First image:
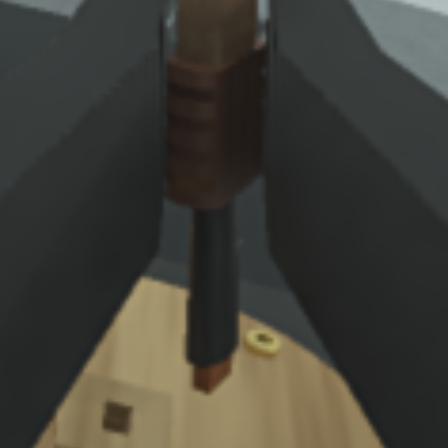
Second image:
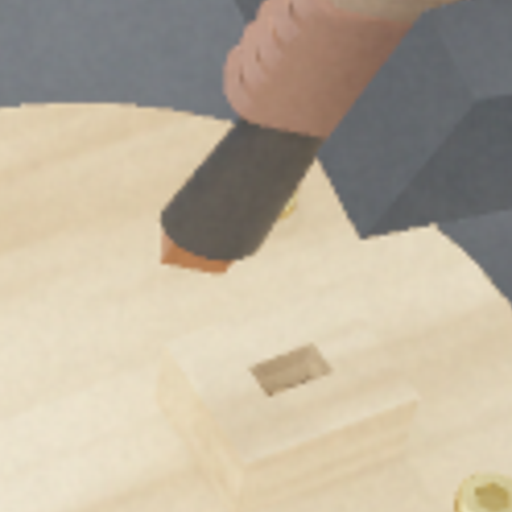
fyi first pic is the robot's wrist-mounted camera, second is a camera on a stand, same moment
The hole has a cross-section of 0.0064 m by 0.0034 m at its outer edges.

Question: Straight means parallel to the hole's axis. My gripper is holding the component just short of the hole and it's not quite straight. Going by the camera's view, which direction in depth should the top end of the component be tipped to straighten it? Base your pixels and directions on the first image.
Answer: Away from the camera
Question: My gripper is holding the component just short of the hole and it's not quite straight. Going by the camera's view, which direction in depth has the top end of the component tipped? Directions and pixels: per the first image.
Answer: Toward the camera
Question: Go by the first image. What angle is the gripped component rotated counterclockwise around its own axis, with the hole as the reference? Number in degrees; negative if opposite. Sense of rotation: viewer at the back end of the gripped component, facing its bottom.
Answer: -30
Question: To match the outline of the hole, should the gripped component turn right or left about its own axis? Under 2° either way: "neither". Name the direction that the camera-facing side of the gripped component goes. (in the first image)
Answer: right
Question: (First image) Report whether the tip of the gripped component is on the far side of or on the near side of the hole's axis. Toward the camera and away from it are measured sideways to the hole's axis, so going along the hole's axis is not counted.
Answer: far side
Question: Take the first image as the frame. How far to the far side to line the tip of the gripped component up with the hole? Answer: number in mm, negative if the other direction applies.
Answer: -6
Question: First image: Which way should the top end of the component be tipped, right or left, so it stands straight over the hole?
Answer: It should be tipped right.
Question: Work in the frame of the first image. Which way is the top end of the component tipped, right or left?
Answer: It's tipped left.
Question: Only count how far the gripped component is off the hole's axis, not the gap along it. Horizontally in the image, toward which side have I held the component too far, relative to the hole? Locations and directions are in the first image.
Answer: The right.
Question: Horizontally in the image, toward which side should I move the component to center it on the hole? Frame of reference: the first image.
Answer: The left.
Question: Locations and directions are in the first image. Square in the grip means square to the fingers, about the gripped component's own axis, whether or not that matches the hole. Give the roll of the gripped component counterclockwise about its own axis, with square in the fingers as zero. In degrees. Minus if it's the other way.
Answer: -30
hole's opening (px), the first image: (117, 417)
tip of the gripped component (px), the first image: (211, 380)
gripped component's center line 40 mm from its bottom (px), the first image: (216, 80)
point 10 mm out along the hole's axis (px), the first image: (138, 351)
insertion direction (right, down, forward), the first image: [-0.29, 0.91, 0.29]
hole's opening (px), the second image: (290, 369)
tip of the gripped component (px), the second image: (191, 256)
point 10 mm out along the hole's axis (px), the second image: (307, 294)
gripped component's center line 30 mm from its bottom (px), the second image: (319, 79)
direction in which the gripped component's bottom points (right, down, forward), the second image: [-0.20, 0.41, 0.89]
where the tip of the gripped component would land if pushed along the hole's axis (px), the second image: (184, 299)
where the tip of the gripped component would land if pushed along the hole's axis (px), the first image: (198, 417)
